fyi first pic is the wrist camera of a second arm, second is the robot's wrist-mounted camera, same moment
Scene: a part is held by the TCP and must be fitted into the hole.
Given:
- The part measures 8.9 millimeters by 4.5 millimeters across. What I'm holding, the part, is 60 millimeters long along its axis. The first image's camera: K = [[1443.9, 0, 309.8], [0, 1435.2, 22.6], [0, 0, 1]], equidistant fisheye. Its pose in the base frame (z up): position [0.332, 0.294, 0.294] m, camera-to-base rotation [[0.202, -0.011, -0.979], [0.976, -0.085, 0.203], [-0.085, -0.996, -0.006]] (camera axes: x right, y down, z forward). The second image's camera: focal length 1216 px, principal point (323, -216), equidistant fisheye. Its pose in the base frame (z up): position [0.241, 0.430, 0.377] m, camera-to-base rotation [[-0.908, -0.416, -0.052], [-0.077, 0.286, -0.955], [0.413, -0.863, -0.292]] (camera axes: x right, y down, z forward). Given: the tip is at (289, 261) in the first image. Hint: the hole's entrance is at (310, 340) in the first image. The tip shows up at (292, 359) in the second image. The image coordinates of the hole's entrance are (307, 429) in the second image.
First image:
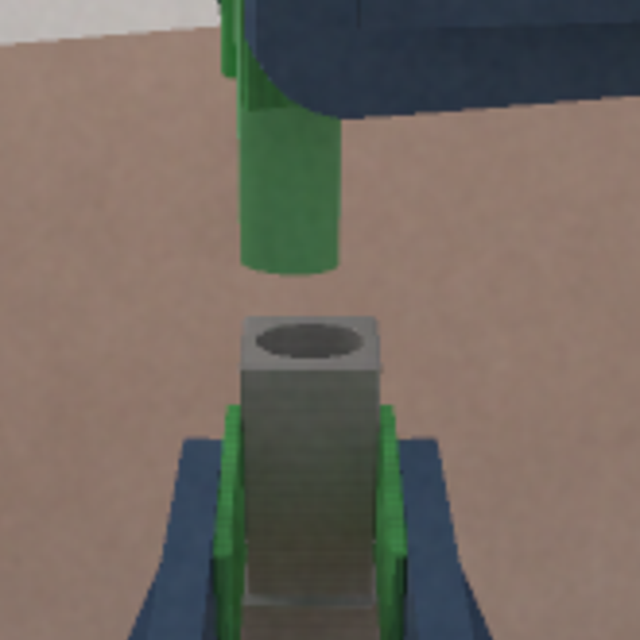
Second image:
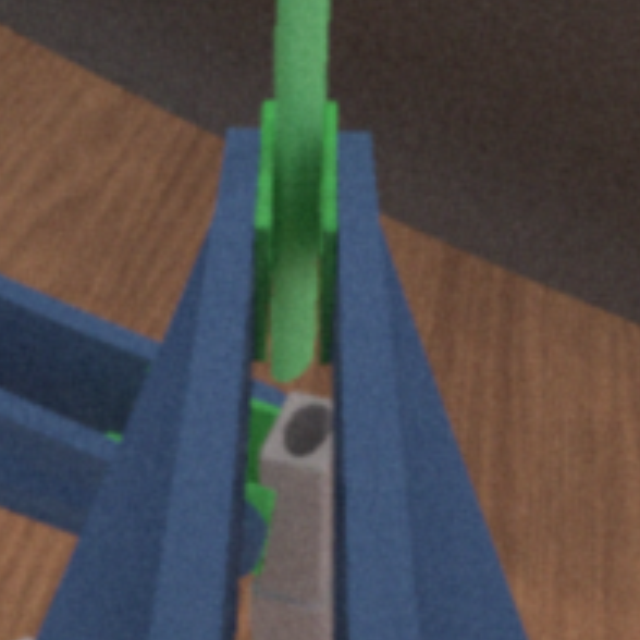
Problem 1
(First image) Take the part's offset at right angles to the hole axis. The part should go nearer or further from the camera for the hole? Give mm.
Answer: Further, 3 mm.
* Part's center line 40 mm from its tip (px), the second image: (300, 96)
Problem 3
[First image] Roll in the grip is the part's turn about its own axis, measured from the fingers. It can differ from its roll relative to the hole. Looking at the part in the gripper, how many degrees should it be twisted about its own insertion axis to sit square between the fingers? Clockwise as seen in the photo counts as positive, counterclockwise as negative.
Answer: -21°
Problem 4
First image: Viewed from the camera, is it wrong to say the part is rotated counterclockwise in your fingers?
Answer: Yes
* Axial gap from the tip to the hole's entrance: 11 mm
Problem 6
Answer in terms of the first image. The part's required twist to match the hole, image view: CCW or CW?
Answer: CCW
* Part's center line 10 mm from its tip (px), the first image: (289, 163)
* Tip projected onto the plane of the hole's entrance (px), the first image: (290, 356)
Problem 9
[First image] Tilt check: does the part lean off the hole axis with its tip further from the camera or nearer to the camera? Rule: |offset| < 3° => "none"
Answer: none
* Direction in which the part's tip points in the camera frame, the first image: [0.00, 0.93, 0.38]
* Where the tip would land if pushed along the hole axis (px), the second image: (291, 415)
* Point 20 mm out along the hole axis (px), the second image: (310, 319)
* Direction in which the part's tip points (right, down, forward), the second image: [-0.03, 0.96, 0.29]
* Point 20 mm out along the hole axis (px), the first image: (310, 155)
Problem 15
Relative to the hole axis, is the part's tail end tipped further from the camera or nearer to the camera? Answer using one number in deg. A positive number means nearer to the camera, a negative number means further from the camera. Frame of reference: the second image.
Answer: 0
